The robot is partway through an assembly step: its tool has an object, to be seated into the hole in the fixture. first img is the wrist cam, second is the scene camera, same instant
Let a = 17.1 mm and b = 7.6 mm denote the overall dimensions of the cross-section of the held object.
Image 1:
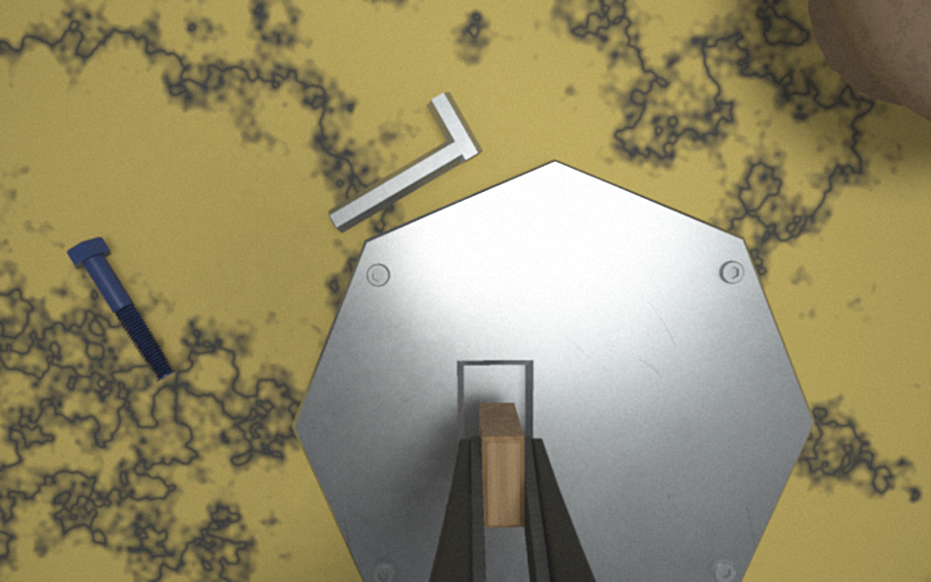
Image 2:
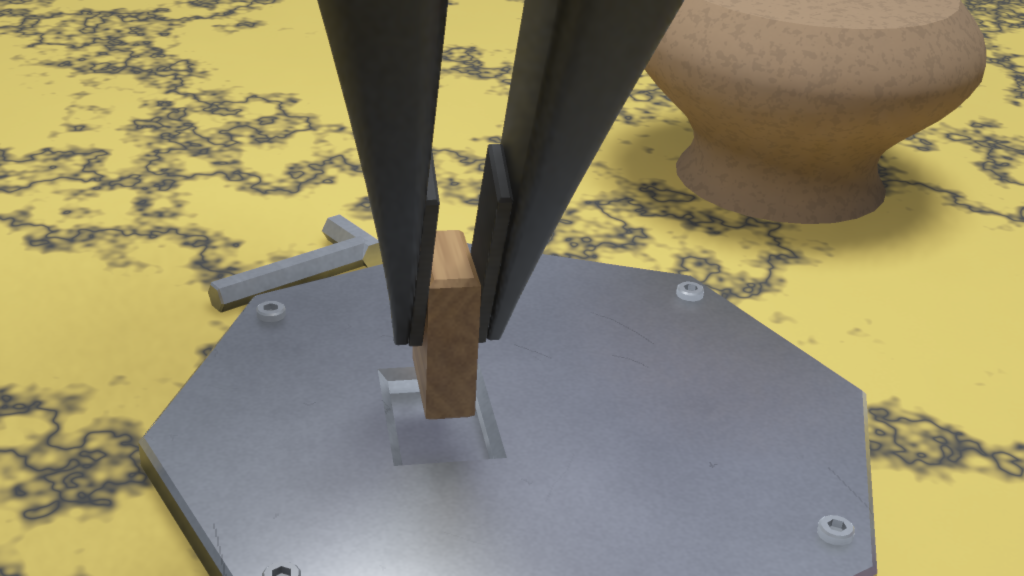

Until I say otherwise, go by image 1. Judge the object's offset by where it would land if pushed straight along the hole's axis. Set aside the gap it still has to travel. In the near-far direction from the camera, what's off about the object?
It's too far from the camera.
